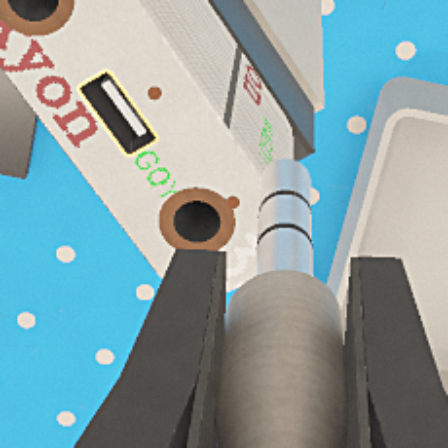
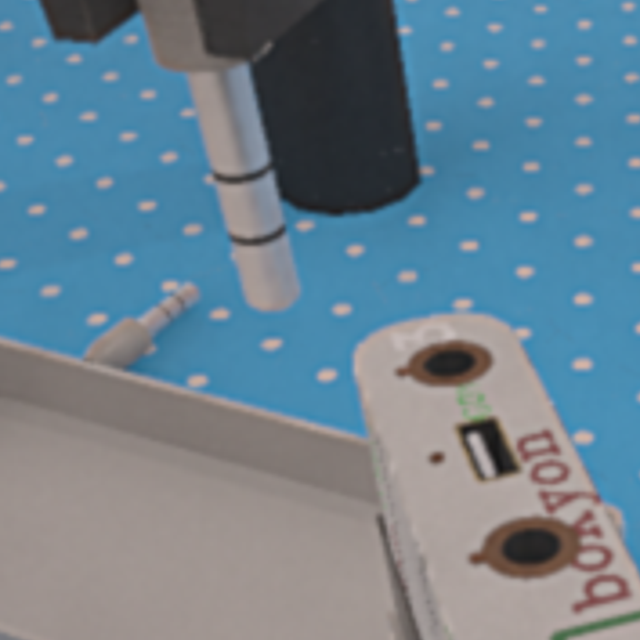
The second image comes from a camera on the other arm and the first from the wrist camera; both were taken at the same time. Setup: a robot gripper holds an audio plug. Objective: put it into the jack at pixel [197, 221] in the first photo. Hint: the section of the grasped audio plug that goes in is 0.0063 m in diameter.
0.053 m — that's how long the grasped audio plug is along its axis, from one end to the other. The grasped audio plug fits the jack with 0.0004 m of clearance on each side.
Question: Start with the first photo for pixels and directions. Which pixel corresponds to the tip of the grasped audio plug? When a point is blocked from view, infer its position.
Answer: [285, 177]
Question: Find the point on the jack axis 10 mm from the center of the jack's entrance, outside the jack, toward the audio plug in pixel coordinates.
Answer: [189, 259]
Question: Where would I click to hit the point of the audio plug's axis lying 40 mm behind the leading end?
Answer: [282, 386]
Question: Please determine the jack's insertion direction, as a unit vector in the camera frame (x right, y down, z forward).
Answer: [-0.02, -0.30, 0.95]
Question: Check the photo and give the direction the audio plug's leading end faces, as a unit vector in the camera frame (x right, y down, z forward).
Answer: [-0.04, -0.30, 0.95]
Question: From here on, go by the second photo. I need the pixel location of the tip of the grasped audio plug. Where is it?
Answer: [274, 301]
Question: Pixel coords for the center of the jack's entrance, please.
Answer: [450, 363]
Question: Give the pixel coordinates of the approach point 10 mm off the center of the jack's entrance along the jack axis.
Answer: [439, 297]
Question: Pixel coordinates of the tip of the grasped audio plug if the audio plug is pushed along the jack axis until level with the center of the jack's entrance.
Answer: [304, 424]
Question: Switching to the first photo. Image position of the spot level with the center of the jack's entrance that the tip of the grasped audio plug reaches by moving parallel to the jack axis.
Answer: [288, 118]
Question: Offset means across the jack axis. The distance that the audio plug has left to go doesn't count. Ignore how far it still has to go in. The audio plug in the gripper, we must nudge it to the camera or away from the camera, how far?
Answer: Away from the camera, 18.6 mm.
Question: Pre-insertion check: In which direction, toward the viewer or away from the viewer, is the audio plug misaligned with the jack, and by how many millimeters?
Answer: Toward the viewer, 18.6 mm
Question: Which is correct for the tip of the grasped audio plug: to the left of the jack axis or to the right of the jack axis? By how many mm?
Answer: right, 11.4 mm
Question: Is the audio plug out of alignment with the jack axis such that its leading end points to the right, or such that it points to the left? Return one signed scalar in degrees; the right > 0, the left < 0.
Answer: -1
